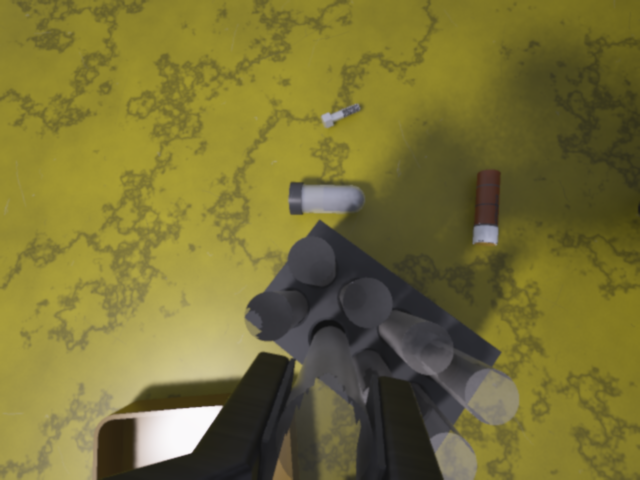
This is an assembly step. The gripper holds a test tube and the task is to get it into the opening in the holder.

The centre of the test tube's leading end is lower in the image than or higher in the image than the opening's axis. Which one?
lower

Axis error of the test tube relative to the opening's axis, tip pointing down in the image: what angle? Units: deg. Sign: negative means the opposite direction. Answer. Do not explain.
0
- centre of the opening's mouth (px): [328, 338]
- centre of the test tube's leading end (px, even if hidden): [330, 344]
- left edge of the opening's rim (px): [310, 338]
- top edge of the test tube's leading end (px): [330, 328]
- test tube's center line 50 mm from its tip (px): [328, 375]
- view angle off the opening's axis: 9 degrees
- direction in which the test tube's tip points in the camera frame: [0.05, 0.16, 0.99]
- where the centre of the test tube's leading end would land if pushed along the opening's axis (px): [330, 341]
